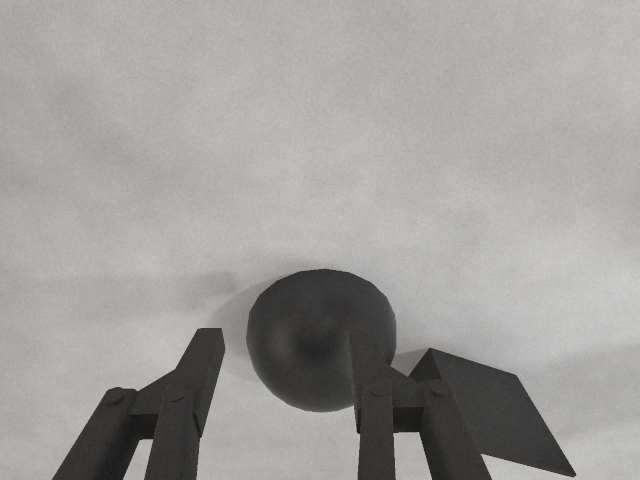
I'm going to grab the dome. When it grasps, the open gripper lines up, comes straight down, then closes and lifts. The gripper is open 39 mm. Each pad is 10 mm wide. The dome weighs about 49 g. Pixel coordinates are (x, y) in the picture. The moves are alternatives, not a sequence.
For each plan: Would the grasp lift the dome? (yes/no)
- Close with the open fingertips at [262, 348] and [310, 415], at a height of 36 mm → no
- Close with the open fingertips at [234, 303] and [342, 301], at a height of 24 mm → no
